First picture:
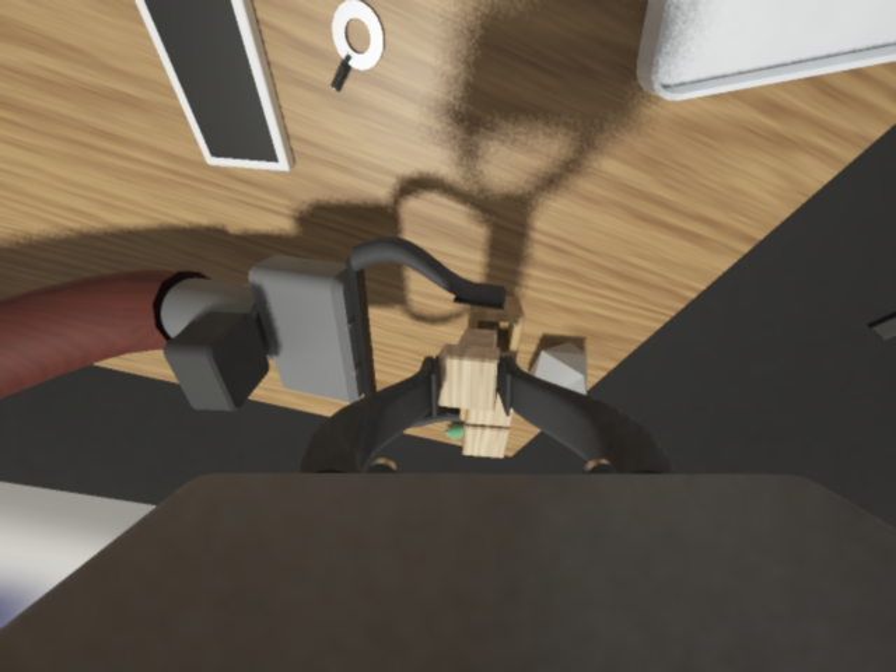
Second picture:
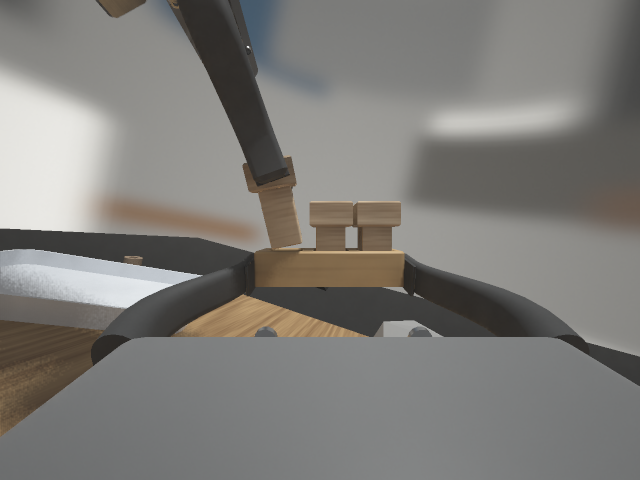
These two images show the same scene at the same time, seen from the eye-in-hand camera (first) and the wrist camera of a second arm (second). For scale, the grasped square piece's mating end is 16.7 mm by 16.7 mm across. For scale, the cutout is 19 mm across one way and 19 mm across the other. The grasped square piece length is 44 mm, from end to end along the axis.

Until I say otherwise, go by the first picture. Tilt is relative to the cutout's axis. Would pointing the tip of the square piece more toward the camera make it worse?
No
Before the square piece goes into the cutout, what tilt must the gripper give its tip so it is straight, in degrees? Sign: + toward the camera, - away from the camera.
+13°
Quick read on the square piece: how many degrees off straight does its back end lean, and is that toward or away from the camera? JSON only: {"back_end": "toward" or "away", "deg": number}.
{"back_end": "toward", "deg": 13}
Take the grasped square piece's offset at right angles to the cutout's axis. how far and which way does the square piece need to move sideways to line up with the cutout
7.3 mm right
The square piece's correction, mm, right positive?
7.3 mm
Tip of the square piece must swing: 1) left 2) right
1
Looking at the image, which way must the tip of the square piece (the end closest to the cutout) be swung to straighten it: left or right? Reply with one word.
left
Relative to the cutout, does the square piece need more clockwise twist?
Yes.
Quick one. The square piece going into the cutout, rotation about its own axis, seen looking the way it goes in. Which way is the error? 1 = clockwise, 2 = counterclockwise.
2
